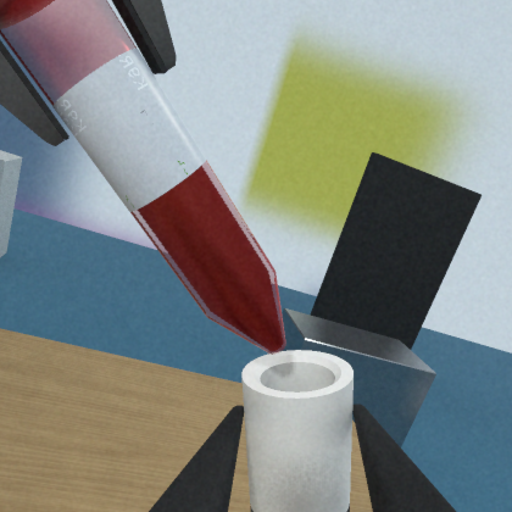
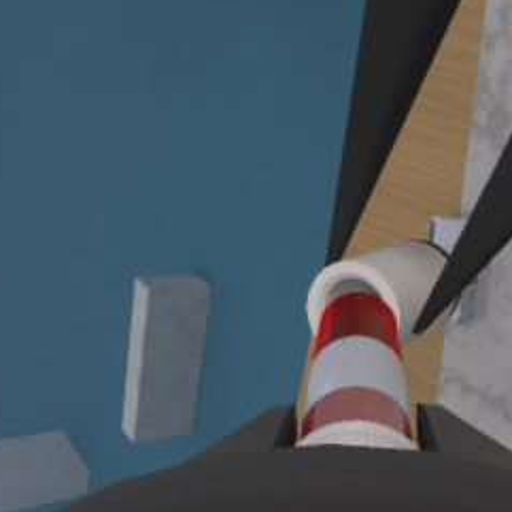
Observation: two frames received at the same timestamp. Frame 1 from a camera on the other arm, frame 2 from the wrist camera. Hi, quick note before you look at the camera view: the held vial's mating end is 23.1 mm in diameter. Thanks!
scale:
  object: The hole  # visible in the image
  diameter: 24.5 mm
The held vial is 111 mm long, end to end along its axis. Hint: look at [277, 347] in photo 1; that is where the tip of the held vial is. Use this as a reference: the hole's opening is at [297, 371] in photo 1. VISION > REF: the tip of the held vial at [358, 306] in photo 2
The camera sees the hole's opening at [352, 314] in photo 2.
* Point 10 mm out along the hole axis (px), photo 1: [296, 343]
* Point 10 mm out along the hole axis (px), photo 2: [336, 321]
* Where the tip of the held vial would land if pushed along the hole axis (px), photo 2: [377, 298]
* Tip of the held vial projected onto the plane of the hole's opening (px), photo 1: [279, 386]
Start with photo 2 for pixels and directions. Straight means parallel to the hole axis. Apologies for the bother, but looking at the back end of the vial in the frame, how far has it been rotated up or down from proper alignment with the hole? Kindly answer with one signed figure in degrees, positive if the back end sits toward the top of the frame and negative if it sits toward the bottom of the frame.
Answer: -18°
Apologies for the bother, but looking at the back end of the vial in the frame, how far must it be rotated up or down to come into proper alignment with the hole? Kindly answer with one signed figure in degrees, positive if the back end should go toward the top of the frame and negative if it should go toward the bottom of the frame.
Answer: +18°
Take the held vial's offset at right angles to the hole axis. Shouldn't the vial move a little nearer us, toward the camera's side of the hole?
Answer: No
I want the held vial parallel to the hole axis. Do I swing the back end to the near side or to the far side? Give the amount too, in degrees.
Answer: Far side, 24°
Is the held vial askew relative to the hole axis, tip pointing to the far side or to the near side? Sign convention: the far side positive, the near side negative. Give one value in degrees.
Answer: +24
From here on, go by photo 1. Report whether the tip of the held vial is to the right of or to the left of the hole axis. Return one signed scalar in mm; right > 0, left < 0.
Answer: -6
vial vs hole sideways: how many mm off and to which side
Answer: 6 mm, left
